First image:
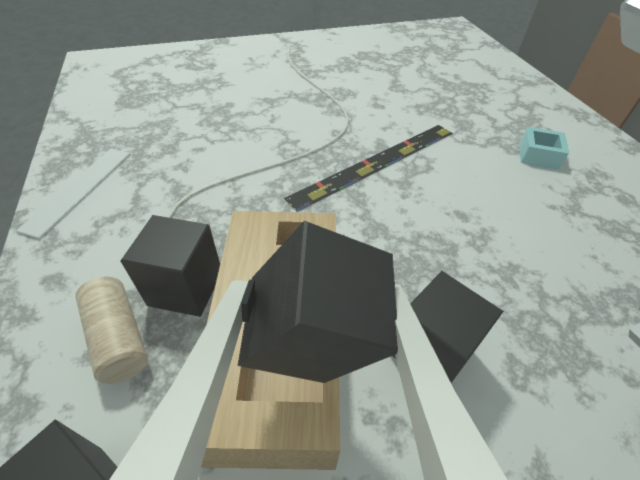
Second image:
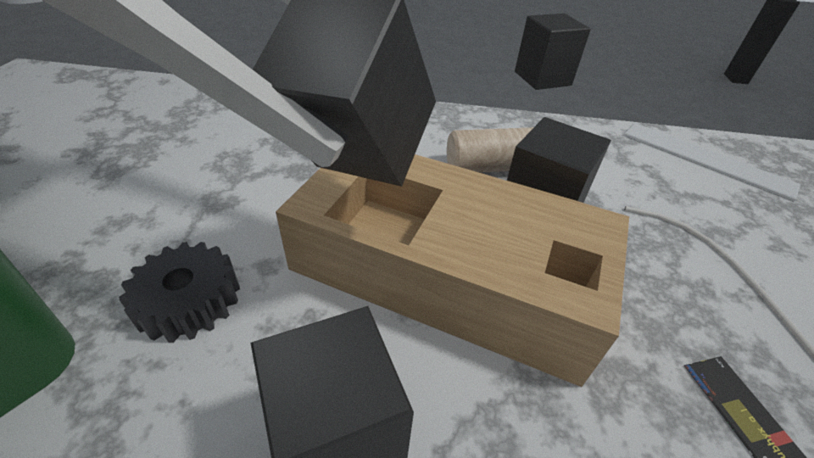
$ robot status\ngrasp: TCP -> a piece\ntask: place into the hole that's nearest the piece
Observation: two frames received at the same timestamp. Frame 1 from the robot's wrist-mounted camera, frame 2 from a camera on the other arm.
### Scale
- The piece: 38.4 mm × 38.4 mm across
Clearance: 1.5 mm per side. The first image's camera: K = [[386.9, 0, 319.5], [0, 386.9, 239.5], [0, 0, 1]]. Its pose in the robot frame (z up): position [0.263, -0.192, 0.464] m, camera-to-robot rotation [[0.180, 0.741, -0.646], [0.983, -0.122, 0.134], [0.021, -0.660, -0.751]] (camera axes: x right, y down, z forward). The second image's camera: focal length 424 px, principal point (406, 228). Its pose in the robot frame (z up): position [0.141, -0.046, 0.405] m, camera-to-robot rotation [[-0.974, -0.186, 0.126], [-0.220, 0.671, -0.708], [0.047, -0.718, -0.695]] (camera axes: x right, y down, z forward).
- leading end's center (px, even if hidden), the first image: (286, 329)
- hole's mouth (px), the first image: (283, 359)
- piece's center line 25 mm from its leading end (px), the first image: (314, 309)
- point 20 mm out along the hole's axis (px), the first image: (281, 341)
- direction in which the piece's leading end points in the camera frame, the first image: [-0.50, 0.47, 0.73]
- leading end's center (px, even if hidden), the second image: (376, 135)
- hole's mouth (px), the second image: (385, 202)
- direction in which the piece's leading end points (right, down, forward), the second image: [0.26, 0.36, 0.89]
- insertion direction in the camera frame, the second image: [-0.05, 0.72, 0.69]
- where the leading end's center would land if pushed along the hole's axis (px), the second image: (376, 204)
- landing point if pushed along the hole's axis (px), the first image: (289, 365)
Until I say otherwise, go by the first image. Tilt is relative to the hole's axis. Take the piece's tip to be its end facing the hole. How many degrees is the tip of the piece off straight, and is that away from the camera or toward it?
13°, away from the camera
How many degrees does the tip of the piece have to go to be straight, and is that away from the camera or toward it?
13°, toward the camera
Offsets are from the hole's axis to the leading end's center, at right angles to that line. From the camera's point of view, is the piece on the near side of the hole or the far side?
The near side.
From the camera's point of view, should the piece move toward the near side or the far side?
Toward the far side.
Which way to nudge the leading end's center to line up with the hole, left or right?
left
